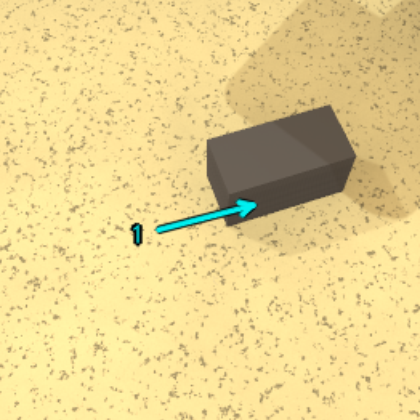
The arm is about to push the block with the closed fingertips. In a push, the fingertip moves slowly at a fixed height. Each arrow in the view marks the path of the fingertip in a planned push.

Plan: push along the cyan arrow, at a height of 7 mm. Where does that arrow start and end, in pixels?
From (158, 229) to (253, 205)

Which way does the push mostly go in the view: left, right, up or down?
right

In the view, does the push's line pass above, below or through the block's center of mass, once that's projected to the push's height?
Below it

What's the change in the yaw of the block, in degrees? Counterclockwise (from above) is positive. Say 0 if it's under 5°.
19
